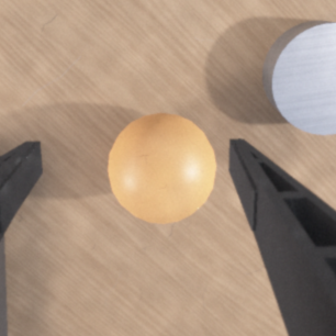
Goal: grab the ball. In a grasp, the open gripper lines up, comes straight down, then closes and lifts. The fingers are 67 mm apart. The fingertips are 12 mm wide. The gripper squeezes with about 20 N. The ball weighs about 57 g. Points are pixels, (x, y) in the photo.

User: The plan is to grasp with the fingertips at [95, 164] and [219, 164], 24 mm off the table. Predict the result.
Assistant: It's held firmly, and lifts cleanly.
